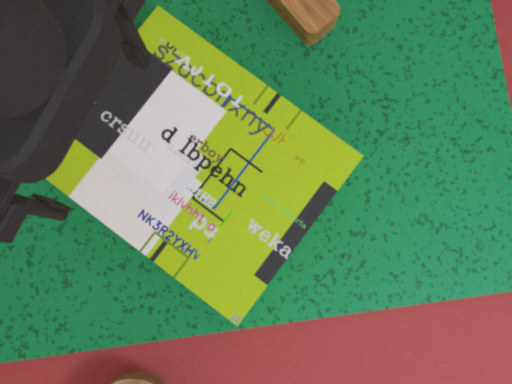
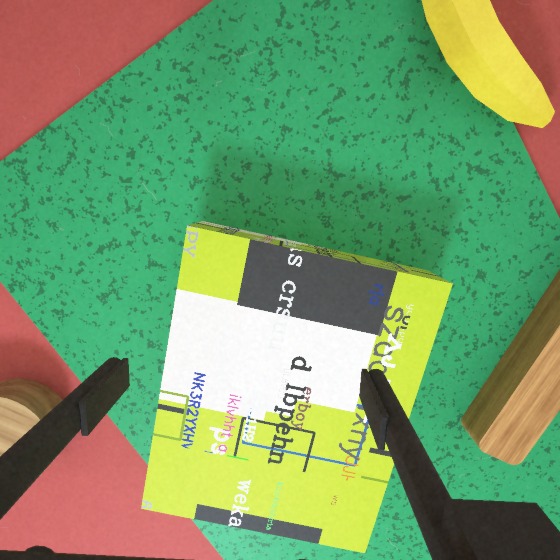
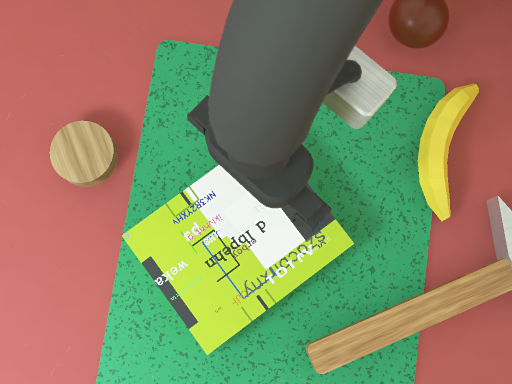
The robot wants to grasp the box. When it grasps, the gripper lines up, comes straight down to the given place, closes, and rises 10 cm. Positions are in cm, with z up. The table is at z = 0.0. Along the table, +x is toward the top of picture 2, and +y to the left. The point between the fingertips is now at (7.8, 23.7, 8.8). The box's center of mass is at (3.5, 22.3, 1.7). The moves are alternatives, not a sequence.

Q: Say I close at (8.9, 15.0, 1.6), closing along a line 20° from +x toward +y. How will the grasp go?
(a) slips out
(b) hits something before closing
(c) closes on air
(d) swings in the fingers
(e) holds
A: a

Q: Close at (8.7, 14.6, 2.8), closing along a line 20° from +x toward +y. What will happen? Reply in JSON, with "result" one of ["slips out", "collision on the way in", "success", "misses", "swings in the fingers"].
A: {"result": "slips out"}
